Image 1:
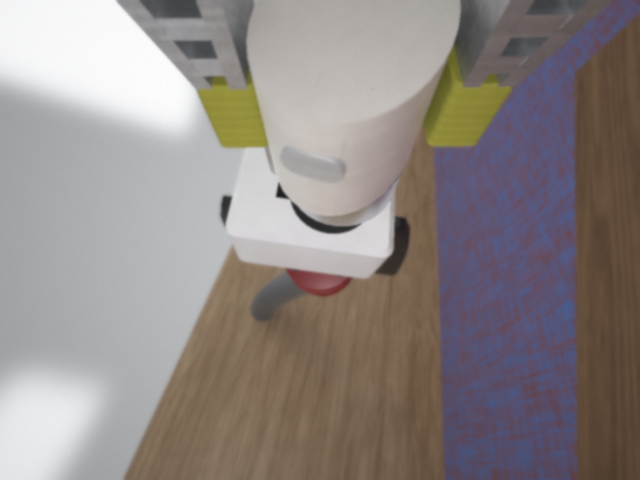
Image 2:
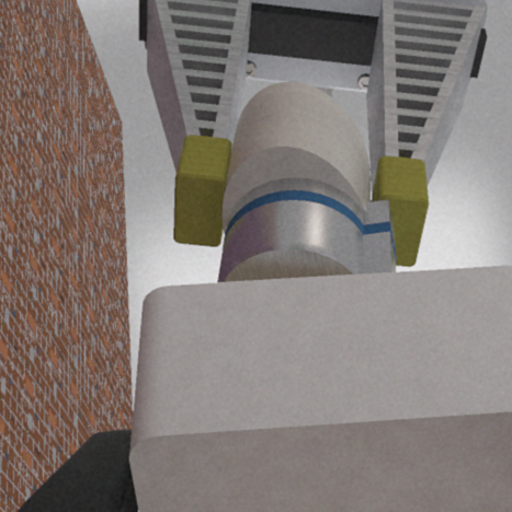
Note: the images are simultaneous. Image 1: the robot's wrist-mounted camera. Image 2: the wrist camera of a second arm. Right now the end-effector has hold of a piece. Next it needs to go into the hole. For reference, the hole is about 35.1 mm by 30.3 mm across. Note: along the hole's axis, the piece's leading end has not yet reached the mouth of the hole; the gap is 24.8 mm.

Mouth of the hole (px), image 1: (331, 195)
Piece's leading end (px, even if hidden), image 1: (341, 180)
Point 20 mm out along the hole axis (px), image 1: (340, 163)
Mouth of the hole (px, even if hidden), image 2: (303, 366)
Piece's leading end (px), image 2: (292, 306)
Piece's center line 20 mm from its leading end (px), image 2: (297, 240)
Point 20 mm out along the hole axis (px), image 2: (295, 287)
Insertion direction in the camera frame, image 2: [0.08, 0.60, -0.80]
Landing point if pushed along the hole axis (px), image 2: (301, 404)
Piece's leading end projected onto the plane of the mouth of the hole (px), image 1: (330, 218)
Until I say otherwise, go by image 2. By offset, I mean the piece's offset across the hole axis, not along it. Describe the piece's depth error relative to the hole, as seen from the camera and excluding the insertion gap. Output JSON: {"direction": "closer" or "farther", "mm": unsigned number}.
{"direction": "farther", "mm": 9.0}
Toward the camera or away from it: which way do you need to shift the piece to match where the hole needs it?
Toward
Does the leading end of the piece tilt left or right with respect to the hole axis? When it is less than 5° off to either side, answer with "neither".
Left
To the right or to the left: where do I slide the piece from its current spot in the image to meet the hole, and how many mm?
To the right, 0.9 mm
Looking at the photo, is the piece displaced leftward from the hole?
Yes
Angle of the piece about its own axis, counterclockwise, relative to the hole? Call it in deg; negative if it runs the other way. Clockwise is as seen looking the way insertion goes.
-11
